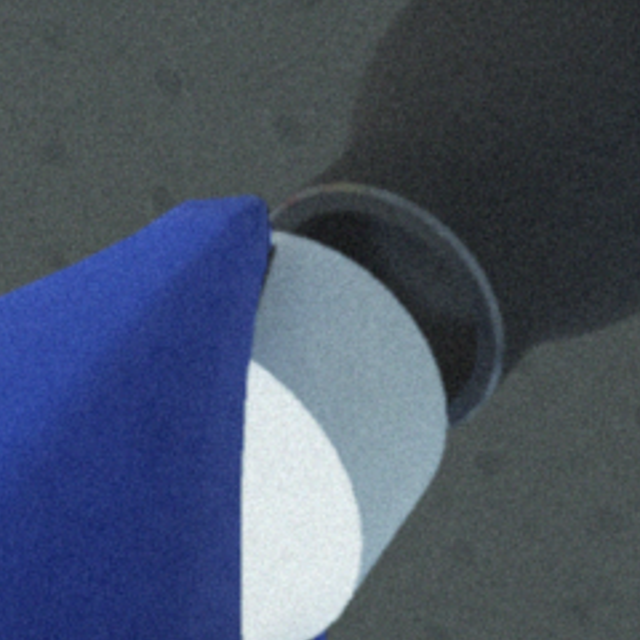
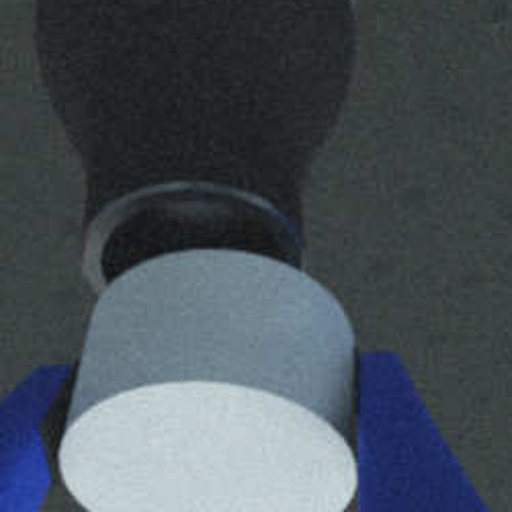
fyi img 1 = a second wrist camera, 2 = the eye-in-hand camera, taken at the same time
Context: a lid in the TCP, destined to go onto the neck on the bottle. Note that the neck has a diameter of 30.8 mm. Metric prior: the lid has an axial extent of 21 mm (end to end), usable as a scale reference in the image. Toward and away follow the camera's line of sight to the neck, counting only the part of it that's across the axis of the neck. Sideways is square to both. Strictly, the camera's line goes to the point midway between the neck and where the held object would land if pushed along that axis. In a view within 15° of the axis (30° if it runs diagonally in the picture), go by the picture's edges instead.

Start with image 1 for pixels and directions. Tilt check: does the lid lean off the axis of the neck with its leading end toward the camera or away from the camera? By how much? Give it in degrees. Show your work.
Leading end at (288, 388)
10 mm back along its center line: (242, 435)
If it were straight, that would be at (235, 440)
The difference has a component of 7.5 px toward the camera
At about 6.65 px/mm, that's 7.5 / 6.65 = 1.1 mm
Its rear end leans asin(1.1 / 10) = 6° that way, so its leading end points away from the camera
Answer: Away, 6°
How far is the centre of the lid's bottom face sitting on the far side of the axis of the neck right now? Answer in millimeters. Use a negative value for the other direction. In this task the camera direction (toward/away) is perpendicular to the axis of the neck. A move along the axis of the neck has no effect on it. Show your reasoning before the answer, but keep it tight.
Image 1: leading end at (288, 388), neck at (369, 319)
Image 2: leading end at (223, 345), neck at (194, 268)
Let g be the gap along the axis, d the offset away from image 1's camera, and s the offset downward in image 1
s ≈ -0.8 mm
In image 1 it looks 11.0 mm out along the axis: 0.67 g + 0.75 d = 11.0
In image 2 it looks 4.0 mm across the axis (right is positive): 0.82 d + 0.58 s = 4.0
Solving: g = 10.3 mm, d = 5.4 mm
Answer: 5.4
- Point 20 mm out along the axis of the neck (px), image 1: (270, 417)
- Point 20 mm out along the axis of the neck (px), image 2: (192, 387)
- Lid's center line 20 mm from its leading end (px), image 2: (210, 468)
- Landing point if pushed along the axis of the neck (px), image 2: (223, 287)
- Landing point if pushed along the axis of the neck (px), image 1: (337, 340)
